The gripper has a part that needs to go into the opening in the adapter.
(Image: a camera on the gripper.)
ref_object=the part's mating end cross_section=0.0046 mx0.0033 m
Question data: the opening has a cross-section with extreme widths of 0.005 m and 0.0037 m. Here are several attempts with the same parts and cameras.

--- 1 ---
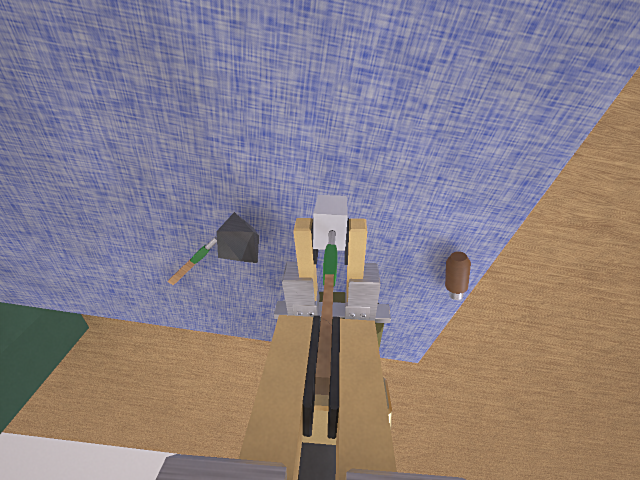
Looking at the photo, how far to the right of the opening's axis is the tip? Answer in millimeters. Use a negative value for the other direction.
0
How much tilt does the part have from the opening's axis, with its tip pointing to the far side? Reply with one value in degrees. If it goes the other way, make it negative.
0
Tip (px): (332, 234)

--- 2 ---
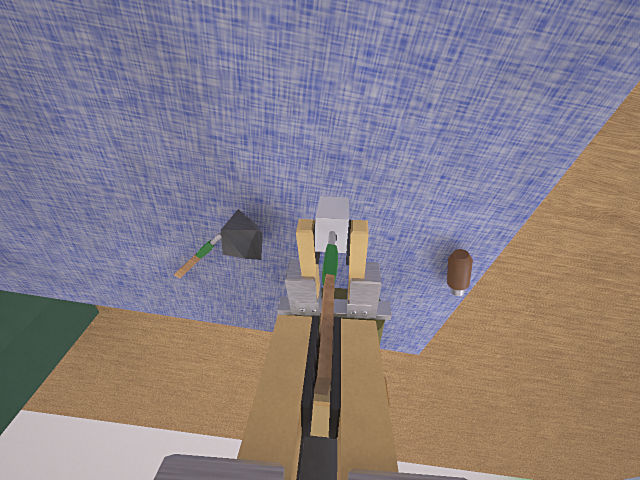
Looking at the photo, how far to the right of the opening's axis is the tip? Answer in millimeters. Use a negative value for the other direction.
-1
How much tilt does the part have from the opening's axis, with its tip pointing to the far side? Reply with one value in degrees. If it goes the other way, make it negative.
3
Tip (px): (332, 234)

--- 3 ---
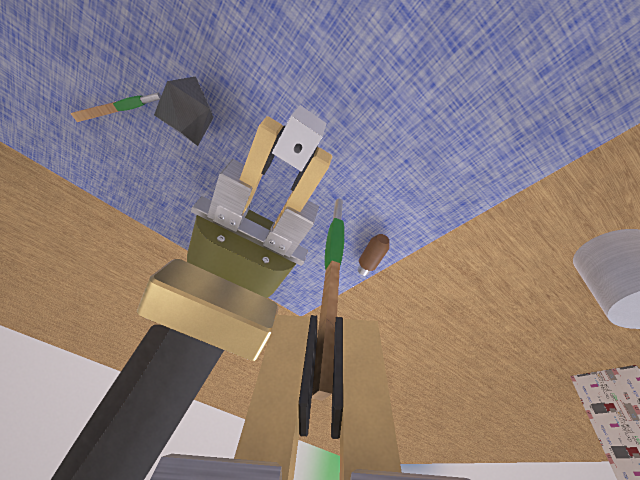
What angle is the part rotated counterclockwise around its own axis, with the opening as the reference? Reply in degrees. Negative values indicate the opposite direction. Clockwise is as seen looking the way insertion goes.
10
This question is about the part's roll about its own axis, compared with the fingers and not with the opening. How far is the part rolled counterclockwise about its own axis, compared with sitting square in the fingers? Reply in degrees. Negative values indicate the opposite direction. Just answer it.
-21
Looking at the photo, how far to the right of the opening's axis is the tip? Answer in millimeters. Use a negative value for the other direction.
25
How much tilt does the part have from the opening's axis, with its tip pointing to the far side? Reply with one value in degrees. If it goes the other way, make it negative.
-10
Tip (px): (338, 202)

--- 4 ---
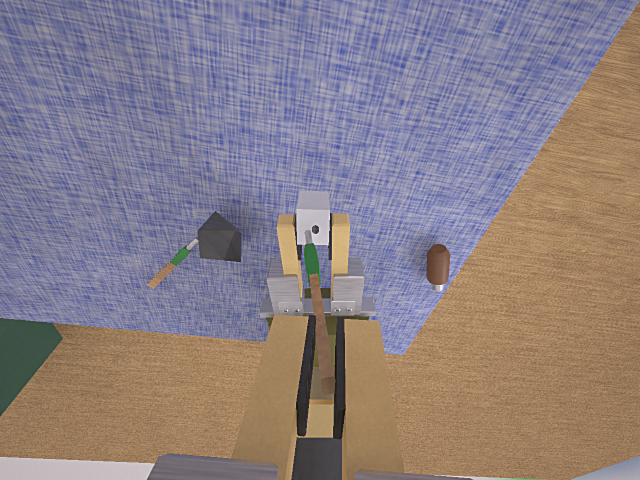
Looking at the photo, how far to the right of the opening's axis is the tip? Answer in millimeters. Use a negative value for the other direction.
-4
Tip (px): (307, 233)
